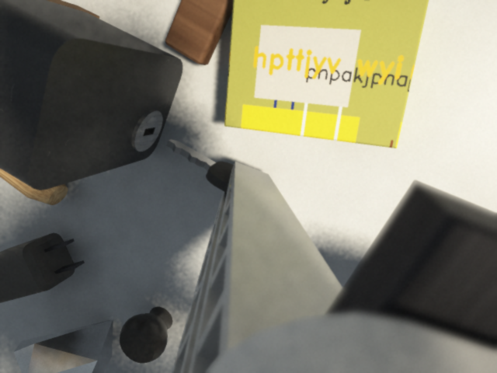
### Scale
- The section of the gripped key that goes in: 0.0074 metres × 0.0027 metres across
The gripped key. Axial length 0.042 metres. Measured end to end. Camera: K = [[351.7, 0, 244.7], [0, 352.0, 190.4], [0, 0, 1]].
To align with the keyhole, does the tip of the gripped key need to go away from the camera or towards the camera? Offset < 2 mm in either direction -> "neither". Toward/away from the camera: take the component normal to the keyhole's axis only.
neither
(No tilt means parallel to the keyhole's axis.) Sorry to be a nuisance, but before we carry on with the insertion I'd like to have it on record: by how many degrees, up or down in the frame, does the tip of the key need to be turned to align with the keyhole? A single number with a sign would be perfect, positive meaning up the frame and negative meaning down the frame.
-2°
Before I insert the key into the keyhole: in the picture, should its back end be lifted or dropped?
Lifted
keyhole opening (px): (149, 131)
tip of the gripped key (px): (168, 142)
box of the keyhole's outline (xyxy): [142, 127, 155, 136]
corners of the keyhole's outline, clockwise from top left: (145, 128), (155, 127), (153, 134), (142, 136)
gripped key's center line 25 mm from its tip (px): (219, 171)
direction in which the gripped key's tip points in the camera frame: [-0.86, -0.50, 0.10]
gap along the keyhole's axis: 10 mm
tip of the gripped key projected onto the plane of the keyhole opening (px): (149, 132)
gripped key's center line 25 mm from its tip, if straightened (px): (219, 170)
